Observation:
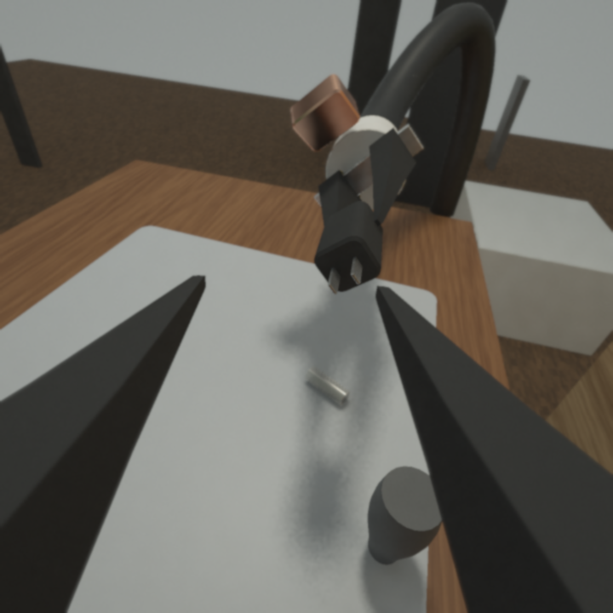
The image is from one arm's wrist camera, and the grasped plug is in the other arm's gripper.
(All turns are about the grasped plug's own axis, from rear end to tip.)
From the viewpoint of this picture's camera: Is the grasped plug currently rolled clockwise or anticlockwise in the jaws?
Clockwise

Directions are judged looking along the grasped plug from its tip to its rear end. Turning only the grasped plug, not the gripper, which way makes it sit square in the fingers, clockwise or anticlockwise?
Anticlockwise
